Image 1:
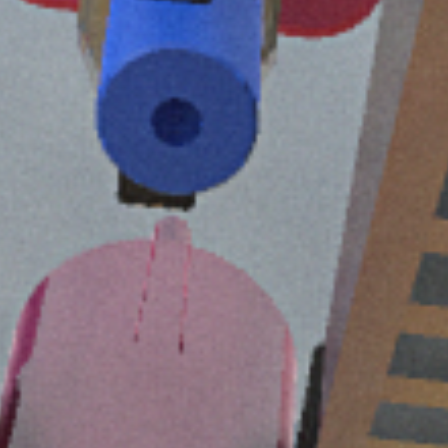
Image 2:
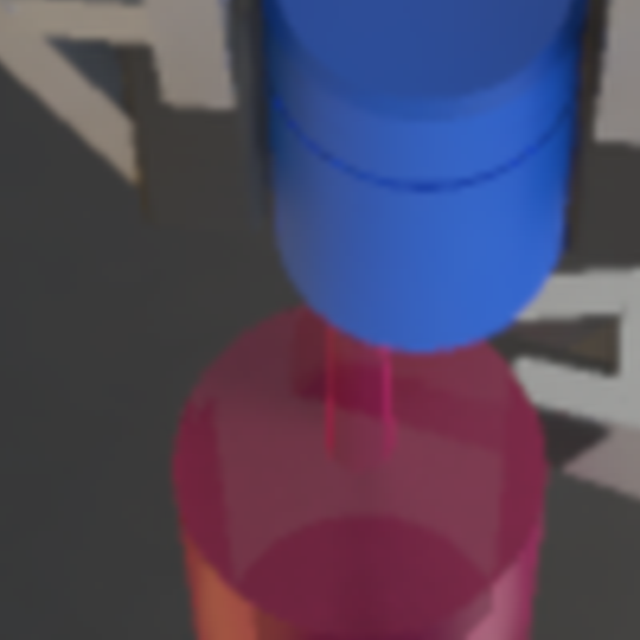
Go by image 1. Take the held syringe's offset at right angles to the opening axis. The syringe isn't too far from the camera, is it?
Yes, it is.
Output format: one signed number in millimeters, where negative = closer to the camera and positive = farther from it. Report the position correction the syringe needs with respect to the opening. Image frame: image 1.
-3.1
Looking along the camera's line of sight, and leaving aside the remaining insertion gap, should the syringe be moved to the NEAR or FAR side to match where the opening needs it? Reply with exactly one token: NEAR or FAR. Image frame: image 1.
NEAR
